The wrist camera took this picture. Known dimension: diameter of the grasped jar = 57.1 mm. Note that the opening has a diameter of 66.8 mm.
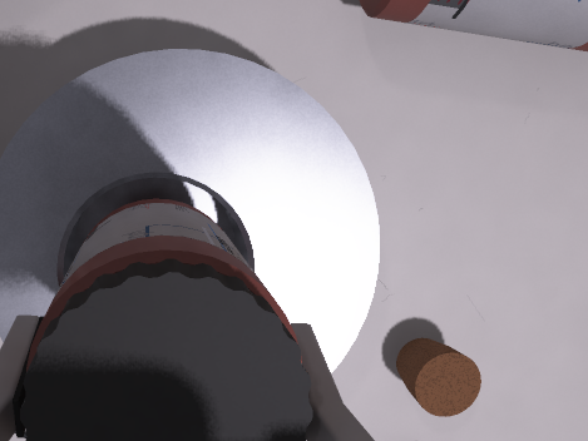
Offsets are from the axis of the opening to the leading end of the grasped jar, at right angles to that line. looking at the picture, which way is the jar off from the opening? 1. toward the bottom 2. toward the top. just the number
1
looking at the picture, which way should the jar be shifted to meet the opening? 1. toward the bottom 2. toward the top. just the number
2
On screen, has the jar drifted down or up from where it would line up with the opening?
Down
